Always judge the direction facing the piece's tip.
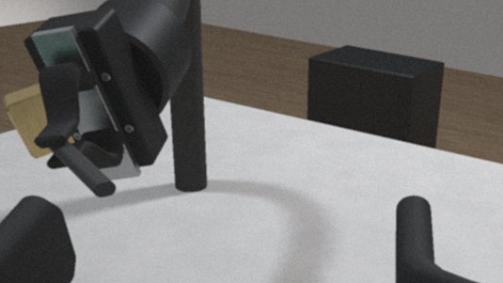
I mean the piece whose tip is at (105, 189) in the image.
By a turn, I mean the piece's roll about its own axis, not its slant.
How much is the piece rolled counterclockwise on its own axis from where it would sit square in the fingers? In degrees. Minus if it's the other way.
-18
